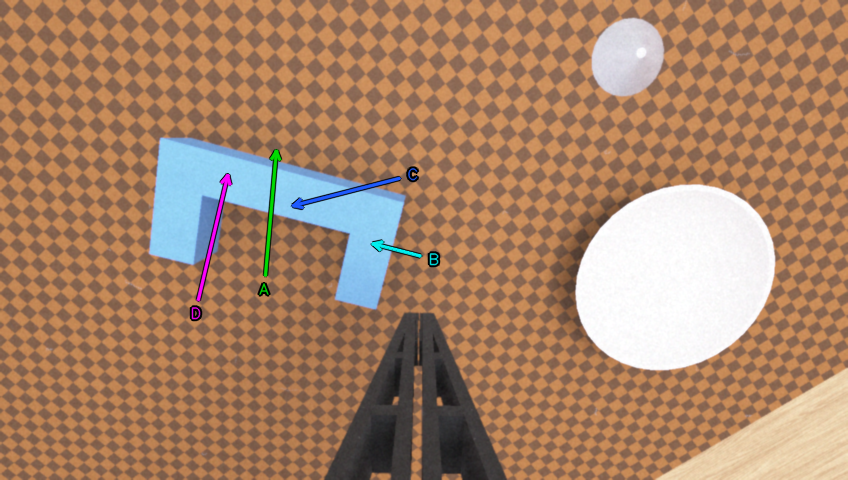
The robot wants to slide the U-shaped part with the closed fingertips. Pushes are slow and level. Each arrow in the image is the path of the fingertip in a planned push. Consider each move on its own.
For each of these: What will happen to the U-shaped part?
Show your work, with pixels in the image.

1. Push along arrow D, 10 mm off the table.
Center of mass: (285, 210)
Path: (198, 299) to (227, 175)
Looking along the push, its line passes 42 mm left of the center of mass.
Pushing on the left turns it clockwise.
Answer: It slides, and turns clockwise by about 30° (seen from above).

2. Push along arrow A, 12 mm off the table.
Center of mass: (285, 210)
Path: (265, 275) to (276, 151)
Looking along the push, its line passes 10 mm left of the center of mass.
Pushing on the left turns it clockwise.
Answer: It slides, and turns clockwise by about 15° (seen from above).
